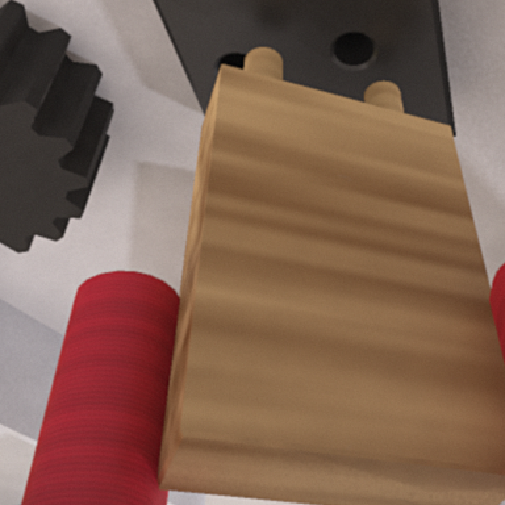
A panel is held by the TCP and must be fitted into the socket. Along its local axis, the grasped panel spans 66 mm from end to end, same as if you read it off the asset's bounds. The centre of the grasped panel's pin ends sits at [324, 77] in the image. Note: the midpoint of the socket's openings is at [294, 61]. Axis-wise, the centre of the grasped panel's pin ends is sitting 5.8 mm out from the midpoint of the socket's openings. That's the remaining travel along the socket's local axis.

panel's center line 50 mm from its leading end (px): [339, 340]
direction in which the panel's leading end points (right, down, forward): [-0.05, -0.70, 0.72]
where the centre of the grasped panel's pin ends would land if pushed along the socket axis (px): [325, 56]
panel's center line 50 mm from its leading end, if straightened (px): [314, 343]

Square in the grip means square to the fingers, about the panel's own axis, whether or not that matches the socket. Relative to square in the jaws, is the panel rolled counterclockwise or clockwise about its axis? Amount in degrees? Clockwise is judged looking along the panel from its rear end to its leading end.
clockwise, 23°

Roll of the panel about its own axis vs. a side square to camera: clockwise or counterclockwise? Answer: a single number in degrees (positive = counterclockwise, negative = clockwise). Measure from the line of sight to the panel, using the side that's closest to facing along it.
-23

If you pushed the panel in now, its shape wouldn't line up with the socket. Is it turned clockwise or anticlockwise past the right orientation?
It's turned clockwise past it.

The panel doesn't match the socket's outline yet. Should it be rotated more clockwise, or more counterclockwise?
It should be rotated more counterclockwise.

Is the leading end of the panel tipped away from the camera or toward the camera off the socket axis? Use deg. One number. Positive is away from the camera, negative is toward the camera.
+1

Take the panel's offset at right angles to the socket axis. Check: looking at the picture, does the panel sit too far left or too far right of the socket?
Too far right

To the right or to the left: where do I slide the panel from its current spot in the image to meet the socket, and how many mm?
To the left, 5.1 mm

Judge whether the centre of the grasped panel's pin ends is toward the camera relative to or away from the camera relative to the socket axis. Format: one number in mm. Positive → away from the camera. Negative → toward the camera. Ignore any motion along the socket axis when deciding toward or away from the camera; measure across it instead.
-1.4

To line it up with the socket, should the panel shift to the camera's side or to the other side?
the other side

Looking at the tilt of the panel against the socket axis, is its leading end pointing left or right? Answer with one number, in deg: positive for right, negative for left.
-3

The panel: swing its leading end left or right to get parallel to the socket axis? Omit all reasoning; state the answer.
right
